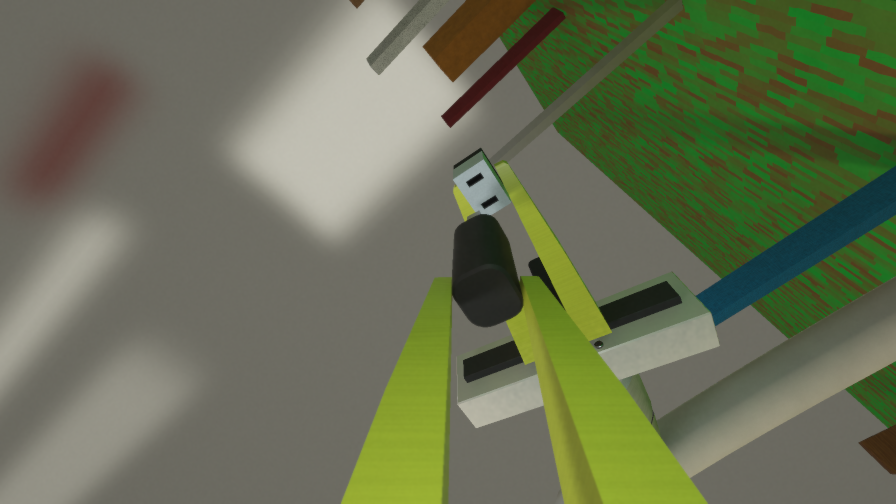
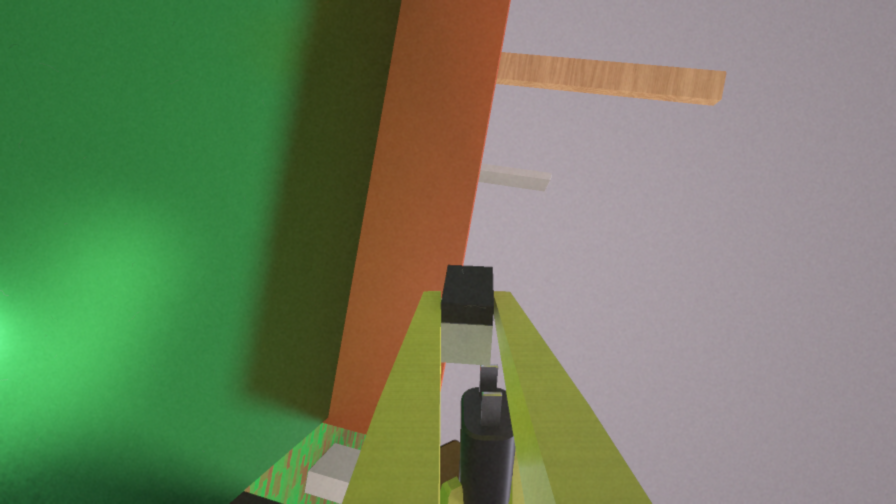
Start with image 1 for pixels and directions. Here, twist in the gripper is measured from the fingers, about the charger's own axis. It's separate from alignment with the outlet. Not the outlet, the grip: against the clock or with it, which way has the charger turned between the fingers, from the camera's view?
against

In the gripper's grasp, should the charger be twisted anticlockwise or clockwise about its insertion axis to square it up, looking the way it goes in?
Clockwise

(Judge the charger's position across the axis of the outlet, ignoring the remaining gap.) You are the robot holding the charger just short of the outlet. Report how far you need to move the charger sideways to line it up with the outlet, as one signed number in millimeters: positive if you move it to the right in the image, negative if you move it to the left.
+3.0 mm

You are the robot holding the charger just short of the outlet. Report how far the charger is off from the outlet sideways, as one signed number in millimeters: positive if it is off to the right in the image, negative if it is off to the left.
-3.0 mm

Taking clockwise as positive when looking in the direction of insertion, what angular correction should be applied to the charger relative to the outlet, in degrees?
-4°

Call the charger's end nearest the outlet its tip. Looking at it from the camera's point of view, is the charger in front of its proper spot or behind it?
behind

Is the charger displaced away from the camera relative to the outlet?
Yes
